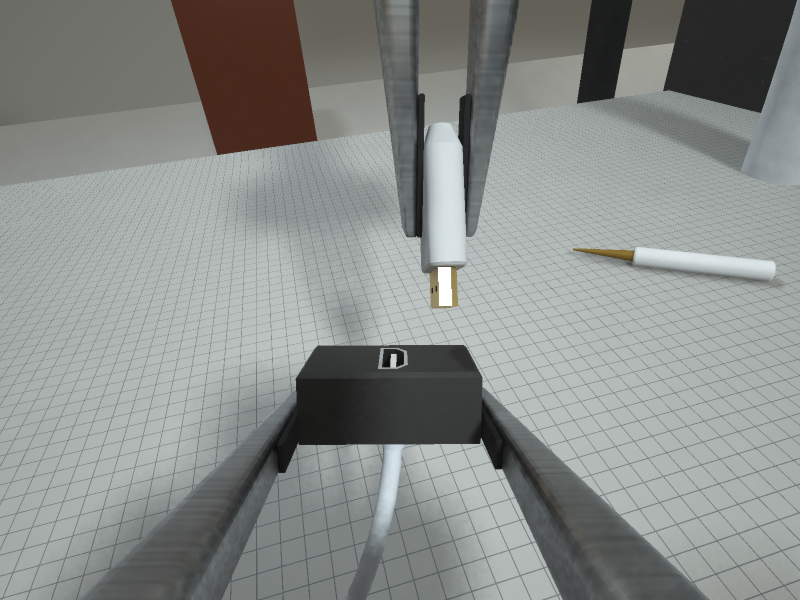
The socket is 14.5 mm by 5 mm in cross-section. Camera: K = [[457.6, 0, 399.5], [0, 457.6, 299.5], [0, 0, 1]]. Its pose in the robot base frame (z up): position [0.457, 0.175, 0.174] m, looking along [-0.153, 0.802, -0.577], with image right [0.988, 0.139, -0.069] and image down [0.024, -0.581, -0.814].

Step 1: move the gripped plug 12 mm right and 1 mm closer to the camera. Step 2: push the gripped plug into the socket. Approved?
No. That move goes the wrong way. Swing the gripped plug's back end 2° right and 13° closer to the camera, pivoting on its tip. Twist it 4° clockwise, as seen from its back end. Shift the gripped plug 12 mm left and 1 mm closer to the camera. Then slide it straight in.
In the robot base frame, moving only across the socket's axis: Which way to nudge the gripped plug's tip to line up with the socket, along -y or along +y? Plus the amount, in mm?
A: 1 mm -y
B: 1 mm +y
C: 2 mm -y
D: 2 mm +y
C
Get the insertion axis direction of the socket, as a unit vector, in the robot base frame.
[0.00, -0.43, -0.91]
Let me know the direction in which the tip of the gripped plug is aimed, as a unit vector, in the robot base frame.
[0.07, -0.61, -0.79]
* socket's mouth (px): [393, 357]
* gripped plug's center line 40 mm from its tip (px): [437, 139]
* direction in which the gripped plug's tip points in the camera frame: [0.03, 1.00, -0.04]
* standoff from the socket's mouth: 12 mm
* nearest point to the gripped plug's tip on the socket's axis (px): [393, 307]
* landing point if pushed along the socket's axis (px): [443, 357]
